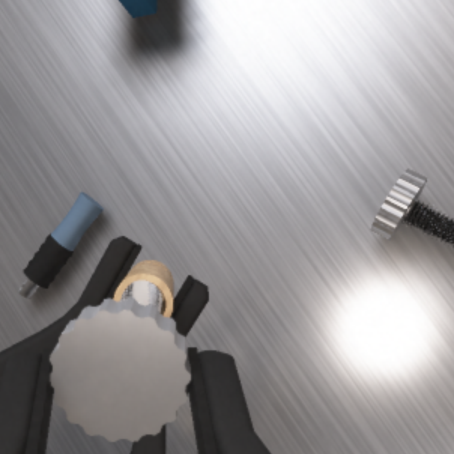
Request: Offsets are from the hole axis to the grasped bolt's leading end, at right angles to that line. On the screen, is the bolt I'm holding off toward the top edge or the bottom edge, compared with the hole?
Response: top

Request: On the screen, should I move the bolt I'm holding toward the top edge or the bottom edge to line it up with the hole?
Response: bottom

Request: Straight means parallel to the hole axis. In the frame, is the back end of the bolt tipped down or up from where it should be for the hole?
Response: down

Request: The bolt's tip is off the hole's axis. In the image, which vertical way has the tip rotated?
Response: Up

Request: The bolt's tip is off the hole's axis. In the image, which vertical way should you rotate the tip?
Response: Down
